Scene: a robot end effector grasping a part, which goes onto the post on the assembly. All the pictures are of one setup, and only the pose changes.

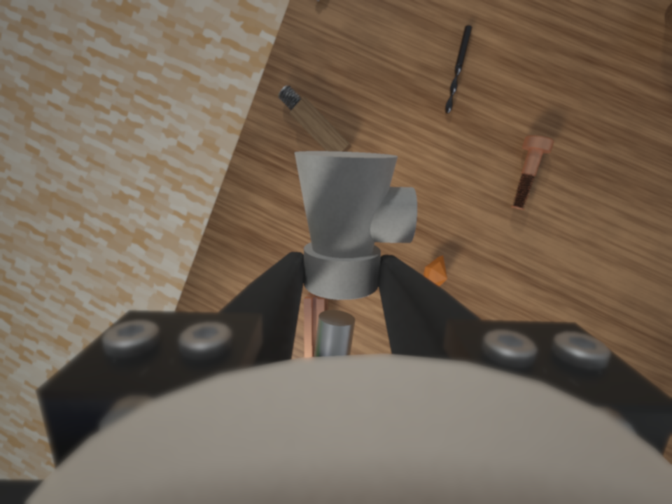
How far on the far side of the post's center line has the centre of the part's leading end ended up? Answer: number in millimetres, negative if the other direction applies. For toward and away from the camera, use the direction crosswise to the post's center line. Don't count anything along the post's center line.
+3.9
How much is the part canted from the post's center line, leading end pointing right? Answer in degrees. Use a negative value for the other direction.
+4.7
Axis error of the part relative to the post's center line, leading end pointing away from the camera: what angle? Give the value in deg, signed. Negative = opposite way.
+2.7
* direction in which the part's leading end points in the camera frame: [-0.03, 0.95, 0.31]

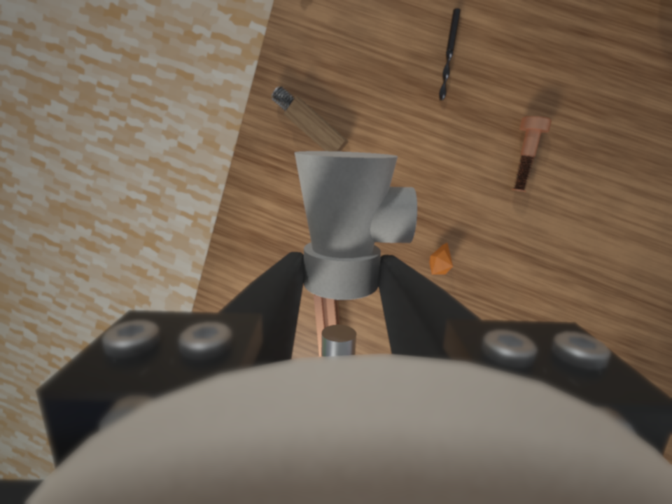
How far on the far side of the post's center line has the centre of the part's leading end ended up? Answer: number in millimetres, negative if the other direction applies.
0.0
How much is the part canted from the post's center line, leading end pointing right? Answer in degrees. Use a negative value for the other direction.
0.0
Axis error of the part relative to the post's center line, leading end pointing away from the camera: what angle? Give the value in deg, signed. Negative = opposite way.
0.0
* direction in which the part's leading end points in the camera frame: [-0.03, 0.95, 0.31]

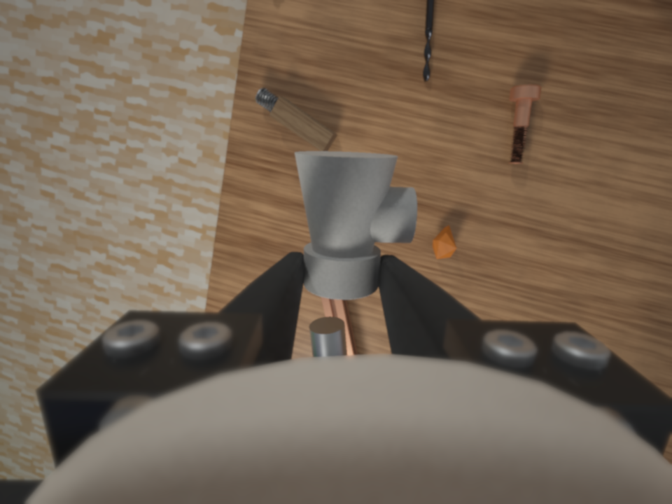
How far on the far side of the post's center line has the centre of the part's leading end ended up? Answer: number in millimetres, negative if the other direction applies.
+1.2
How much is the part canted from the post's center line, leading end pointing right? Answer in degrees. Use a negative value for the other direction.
-6.7
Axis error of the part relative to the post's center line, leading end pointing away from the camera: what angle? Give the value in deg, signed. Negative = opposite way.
0.0
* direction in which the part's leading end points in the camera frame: [-0.03, 0.95, 0.31]

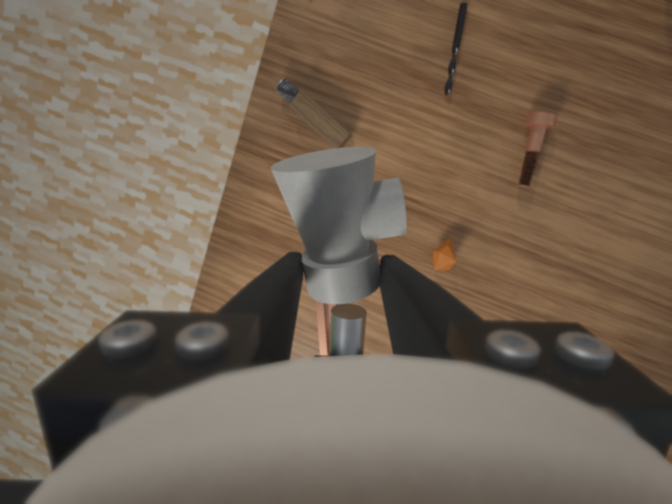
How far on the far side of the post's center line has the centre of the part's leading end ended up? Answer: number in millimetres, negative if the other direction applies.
+1.1
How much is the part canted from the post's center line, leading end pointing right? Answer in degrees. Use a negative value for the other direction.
+11.3
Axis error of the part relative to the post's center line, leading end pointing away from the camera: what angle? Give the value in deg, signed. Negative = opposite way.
+7.7
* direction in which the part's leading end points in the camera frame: [0.15, 0.90, 0.41]

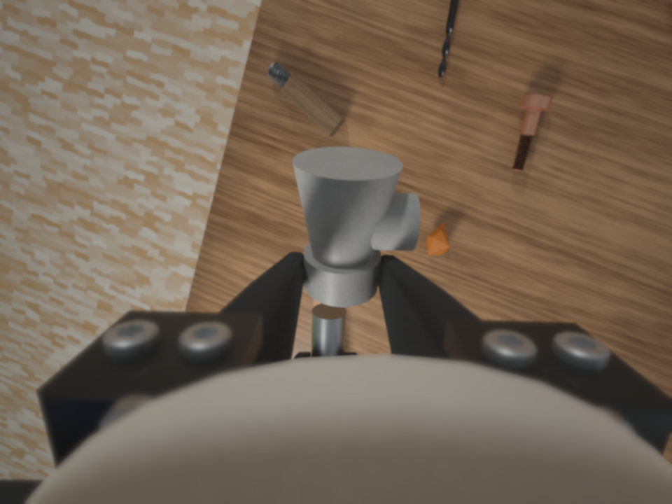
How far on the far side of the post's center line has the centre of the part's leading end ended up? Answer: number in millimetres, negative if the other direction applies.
-1.9
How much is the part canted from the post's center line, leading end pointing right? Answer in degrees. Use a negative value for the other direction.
-0.5
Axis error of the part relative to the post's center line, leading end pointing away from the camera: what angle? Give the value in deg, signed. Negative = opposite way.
+10.1
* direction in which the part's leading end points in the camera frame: [-0.04, 0.86, 0.51]

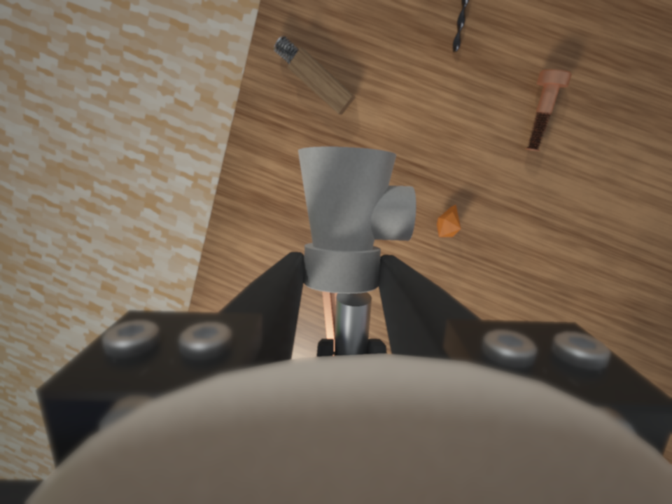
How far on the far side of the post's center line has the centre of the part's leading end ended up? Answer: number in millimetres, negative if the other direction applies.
-1.9
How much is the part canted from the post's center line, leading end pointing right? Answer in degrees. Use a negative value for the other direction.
0.0
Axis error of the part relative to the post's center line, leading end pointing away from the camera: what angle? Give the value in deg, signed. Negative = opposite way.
-14.7
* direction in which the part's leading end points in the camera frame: [-0.05, 0.99, 0.16]

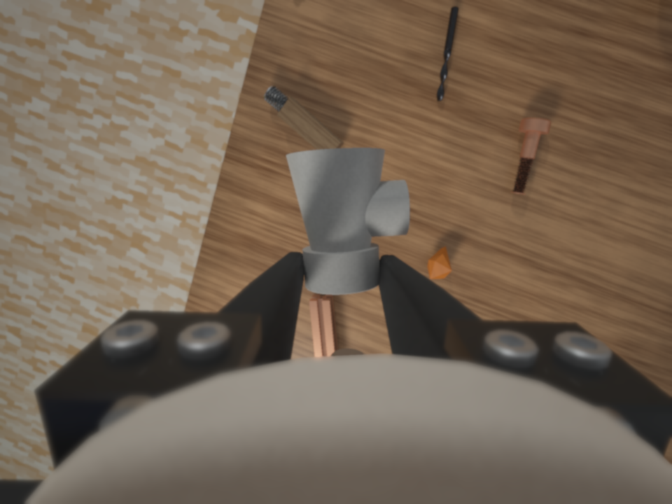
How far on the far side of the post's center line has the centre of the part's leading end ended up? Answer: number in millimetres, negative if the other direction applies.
+9.9
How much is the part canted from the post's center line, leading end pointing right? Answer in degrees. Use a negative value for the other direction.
+5.4
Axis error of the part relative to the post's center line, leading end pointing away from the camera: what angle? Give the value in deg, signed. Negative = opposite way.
-7.6
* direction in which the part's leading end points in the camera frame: [0.05, 0.98, 0.18]

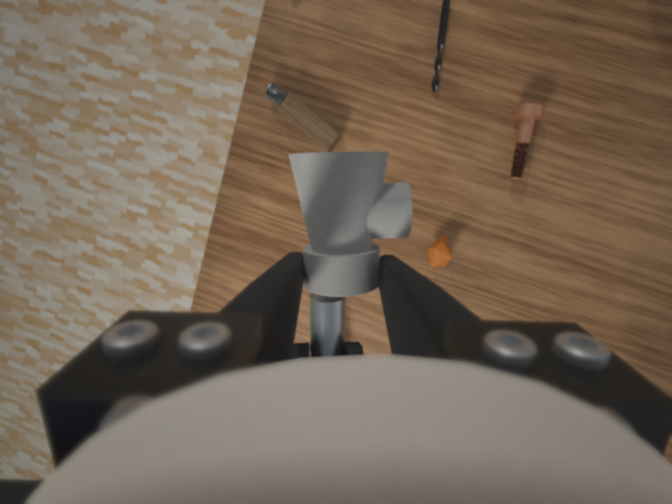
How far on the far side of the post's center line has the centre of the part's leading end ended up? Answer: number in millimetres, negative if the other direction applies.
-0.2
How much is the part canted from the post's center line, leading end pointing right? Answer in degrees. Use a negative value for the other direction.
+1.8
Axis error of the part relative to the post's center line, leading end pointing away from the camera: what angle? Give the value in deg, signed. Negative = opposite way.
-2.3
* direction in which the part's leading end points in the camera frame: [0.02, 0.97, 0.24]
